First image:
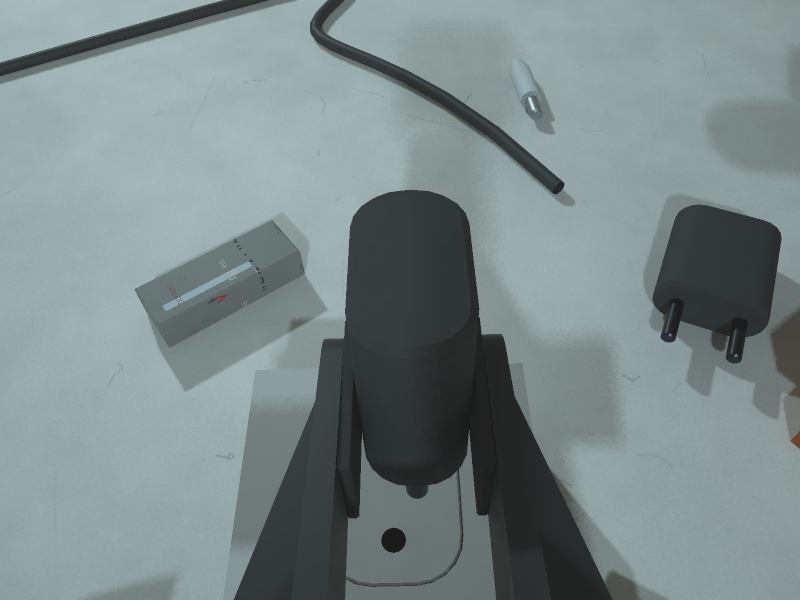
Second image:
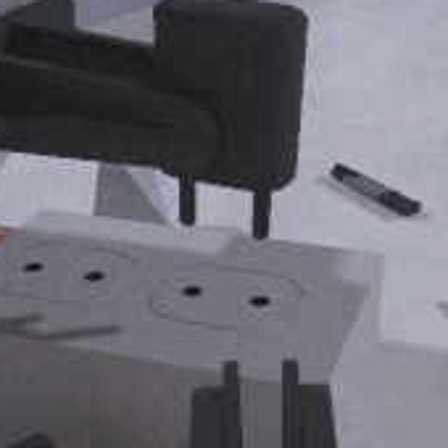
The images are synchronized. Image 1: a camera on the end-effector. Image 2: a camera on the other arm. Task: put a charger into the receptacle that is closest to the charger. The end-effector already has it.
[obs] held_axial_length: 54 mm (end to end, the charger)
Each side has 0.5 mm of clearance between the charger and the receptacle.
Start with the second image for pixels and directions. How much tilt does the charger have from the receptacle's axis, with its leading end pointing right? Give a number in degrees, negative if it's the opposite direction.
-3.3
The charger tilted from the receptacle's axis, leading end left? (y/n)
Yes
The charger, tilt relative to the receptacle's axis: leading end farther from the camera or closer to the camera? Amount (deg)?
Farther, 1.1°
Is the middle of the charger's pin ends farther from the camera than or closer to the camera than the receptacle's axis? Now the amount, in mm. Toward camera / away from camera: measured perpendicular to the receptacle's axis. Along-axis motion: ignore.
Closer, 5.8 mm
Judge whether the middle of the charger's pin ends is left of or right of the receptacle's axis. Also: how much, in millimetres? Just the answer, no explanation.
0.0 mm
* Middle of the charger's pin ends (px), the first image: (415, 445)
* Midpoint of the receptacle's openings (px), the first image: (393, 498)
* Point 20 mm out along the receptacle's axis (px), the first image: (389, 460)
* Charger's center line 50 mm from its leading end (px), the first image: (411, 276)
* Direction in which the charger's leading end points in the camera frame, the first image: [0.03, 0.66, 0.75]
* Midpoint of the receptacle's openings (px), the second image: (225, 296)
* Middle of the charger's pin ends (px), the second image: (223, 229)
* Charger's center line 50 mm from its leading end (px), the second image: (230, 23)
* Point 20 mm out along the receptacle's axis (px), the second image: (223, 227)
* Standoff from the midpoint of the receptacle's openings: 22.3 mm
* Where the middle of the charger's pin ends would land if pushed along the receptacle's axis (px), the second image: (226, 307)
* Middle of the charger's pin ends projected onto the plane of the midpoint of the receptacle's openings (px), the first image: (416, 489)
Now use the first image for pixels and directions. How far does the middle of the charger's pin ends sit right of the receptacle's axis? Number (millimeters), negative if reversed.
5.5
